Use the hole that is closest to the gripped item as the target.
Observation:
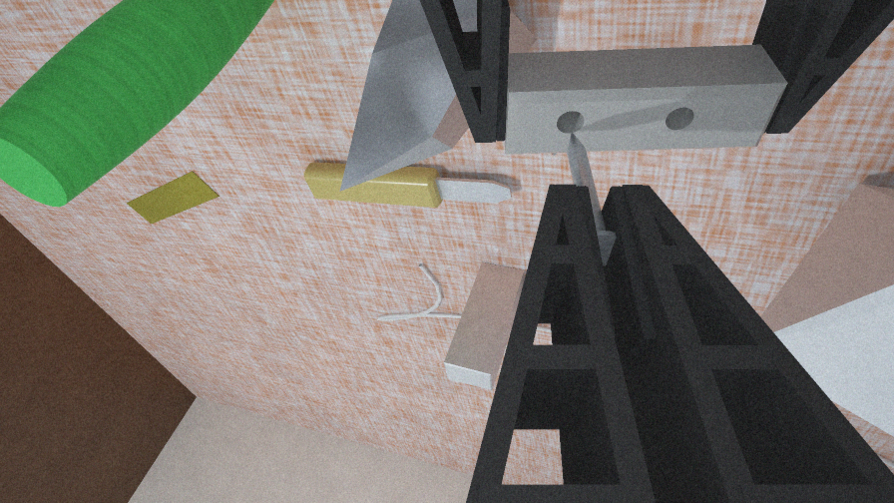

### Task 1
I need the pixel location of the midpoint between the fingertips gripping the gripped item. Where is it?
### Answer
[589, 210]
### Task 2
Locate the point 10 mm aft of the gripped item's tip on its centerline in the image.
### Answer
[579, 166]
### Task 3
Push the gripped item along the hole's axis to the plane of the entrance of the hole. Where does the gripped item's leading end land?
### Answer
[571, 131]
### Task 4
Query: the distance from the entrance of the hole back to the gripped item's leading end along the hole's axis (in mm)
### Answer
0.9 mm
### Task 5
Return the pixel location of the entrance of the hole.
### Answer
[570, 122]
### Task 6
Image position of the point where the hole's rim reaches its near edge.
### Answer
[567, 111]
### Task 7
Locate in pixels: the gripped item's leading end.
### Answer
[572, 134]
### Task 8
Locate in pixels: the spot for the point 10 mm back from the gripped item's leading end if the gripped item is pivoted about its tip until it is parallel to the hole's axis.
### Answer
[579, 166]
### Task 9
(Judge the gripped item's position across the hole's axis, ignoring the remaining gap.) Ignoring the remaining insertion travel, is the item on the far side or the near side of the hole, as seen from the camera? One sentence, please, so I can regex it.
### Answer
It is on the far side.
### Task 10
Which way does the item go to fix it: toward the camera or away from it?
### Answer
Toward the camera, 2.3 mm.
